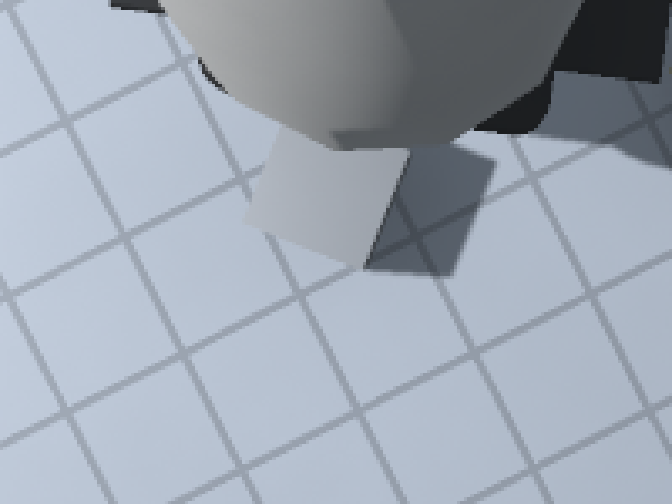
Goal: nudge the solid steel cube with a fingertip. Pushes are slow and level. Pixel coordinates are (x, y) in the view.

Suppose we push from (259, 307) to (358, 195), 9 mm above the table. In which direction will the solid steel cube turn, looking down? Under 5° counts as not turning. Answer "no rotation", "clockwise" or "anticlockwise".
anticlockwise
